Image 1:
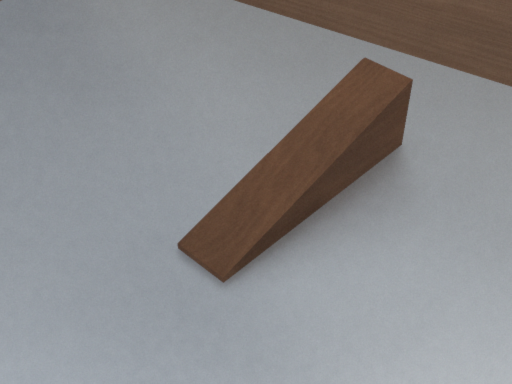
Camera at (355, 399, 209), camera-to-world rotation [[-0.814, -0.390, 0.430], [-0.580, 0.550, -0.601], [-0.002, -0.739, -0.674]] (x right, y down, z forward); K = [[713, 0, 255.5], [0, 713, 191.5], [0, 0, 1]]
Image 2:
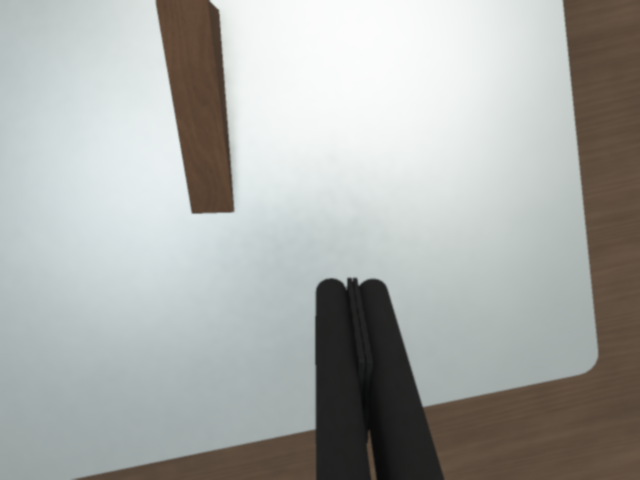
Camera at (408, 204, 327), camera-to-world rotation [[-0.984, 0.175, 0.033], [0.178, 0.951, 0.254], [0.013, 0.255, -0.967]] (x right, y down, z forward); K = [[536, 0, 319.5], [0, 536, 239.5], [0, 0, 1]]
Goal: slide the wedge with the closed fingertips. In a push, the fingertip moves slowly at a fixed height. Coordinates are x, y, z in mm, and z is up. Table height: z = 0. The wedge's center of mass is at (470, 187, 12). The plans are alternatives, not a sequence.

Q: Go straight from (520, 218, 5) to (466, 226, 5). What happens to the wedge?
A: It slides, and turns counterclockwise by about 30° (seen from above).

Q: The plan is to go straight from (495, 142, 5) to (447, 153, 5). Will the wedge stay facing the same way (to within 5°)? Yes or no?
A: No

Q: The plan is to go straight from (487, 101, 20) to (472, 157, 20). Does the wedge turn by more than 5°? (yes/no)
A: no

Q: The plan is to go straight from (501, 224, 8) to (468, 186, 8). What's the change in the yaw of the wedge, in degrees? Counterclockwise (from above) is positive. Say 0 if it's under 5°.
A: 17

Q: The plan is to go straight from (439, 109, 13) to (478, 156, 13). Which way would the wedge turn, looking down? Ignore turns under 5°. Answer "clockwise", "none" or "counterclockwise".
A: counterclockwise

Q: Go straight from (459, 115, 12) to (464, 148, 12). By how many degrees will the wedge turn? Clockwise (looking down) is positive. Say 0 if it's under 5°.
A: 0

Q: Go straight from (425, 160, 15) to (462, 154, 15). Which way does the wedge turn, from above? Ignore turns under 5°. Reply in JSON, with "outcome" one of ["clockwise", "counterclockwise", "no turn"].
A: {"outcome": "counterclockwise"}

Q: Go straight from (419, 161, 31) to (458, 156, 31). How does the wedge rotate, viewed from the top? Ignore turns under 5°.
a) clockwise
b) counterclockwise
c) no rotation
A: b

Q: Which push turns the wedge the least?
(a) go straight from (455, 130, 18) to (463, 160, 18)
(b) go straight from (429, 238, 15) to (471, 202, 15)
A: (a)

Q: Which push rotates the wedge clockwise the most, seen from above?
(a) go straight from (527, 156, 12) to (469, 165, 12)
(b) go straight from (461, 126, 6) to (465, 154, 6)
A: (a)
